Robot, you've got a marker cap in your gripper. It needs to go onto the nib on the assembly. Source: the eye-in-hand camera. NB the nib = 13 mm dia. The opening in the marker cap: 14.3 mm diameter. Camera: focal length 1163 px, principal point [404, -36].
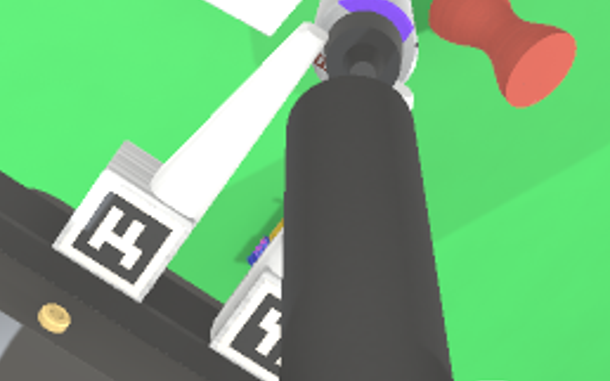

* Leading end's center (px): [350, 129]
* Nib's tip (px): [362, 74]
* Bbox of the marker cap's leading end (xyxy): [286, 73, 414, 181]
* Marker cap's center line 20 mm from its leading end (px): [356, 228]
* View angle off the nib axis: 13.8°
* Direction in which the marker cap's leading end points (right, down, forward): [-0.08, -0.43, 0.90]
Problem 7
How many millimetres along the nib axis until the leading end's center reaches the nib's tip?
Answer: Can't tell exactly when looking along the axis: roughly 18 to 36 mm. A side view would help.
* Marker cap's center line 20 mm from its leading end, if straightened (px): [346, 180]
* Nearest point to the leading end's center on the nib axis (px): [360, 122]
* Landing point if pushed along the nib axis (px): [353, 79]
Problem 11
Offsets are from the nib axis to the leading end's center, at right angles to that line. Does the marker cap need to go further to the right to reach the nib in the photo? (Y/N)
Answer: Y
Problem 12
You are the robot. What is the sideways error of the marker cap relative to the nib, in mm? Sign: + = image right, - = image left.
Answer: -1 mm
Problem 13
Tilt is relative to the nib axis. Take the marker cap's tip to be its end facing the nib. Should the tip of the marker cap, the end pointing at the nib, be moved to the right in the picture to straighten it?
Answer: Yes
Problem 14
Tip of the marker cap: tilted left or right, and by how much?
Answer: Left by 3.0°
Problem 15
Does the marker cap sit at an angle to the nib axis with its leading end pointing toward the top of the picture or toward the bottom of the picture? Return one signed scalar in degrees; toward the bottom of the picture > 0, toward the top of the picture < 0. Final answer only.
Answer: -17.0
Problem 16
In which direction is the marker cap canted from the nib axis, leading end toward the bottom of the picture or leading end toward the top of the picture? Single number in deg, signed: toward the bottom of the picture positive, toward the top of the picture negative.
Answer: -17.0
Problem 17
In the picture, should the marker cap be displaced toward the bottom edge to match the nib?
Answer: No
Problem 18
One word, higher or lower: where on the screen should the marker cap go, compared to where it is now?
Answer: higher
